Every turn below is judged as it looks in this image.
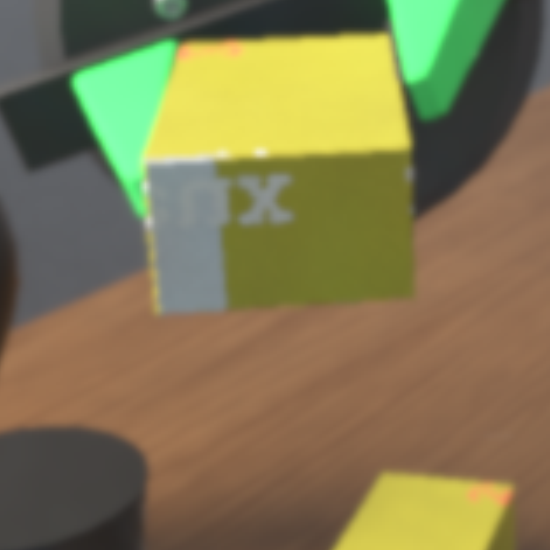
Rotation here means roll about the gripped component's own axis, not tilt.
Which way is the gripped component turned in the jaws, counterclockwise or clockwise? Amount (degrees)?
17.5° clockwise

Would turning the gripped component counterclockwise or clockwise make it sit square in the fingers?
counterclockwise
